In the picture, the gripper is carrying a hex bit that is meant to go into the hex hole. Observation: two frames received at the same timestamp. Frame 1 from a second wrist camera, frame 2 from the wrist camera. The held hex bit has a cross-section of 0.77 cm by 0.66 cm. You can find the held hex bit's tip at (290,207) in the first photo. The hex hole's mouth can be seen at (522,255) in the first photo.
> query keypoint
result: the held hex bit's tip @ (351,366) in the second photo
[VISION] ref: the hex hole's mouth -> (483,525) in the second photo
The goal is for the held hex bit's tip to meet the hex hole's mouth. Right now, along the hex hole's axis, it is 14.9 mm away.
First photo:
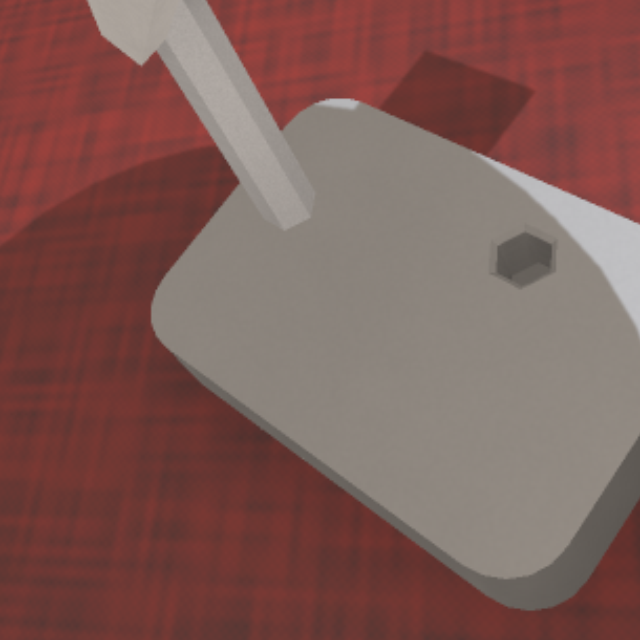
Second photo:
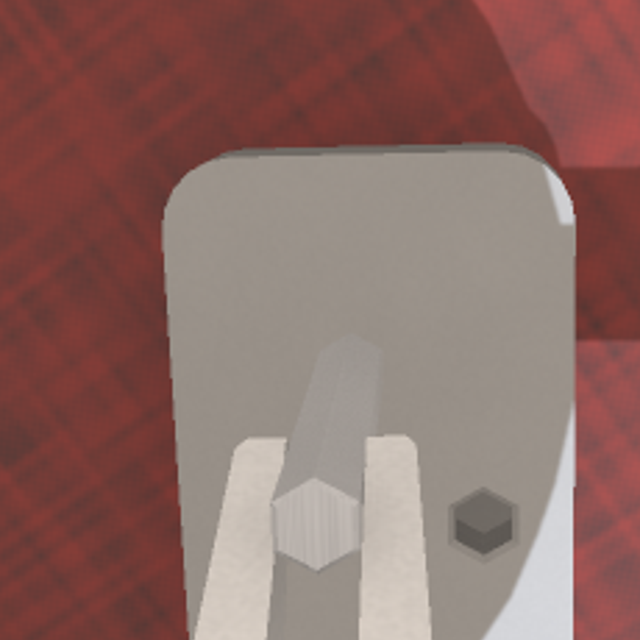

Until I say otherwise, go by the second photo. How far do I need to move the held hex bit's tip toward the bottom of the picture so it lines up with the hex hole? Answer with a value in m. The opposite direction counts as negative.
0.023

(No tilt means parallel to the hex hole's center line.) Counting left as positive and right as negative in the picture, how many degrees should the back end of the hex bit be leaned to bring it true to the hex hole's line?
1.9°
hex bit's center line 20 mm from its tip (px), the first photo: (236,118)
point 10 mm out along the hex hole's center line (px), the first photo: (504,216)
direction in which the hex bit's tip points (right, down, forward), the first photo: [0.40, 0.62, 0.67]
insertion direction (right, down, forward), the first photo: [0.42, 0.60, 0.68]
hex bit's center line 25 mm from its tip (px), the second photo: (338,424)
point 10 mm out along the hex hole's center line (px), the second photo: (483,552)
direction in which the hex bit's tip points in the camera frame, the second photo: [0.03, -0.28, 0.96]
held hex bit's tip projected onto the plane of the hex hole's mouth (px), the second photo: (362,339)
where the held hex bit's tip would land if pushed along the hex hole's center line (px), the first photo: (327,262)

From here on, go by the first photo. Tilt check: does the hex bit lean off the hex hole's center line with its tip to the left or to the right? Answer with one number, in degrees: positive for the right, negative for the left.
-1.8

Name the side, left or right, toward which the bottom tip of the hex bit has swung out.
left
